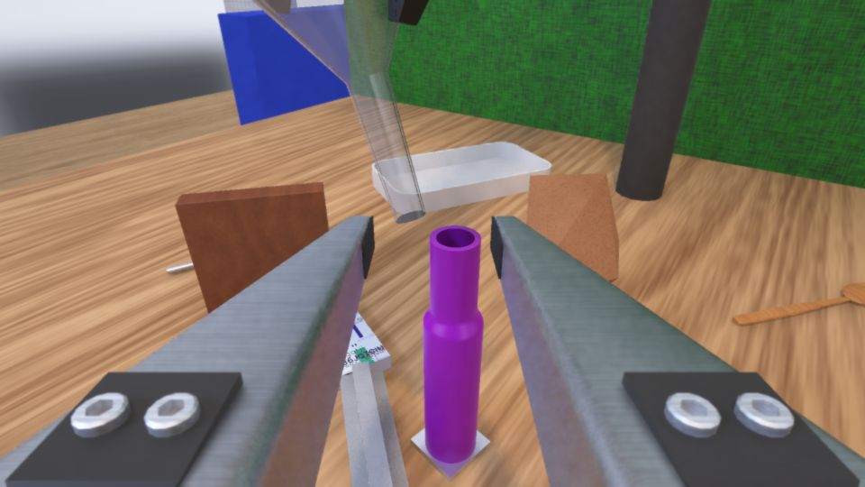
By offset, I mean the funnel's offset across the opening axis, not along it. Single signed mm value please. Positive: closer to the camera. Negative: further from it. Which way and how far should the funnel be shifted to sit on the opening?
-14
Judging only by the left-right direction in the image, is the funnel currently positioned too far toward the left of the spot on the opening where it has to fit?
Yes
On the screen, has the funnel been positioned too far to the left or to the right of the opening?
It has been positioned too far to the left.
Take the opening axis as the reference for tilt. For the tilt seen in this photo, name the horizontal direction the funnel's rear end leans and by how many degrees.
Left, 16.0°
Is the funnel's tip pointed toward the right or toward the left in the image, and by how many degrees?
Toward the right, 16.0°
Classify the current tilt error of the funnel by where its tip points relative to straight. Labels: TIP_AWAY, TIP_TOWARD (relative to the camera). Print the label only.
TIP_TOWARD
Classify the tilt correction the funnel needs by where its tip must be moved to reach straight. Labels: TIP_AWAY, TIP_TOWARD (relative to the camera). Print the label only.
TIP_AWAY
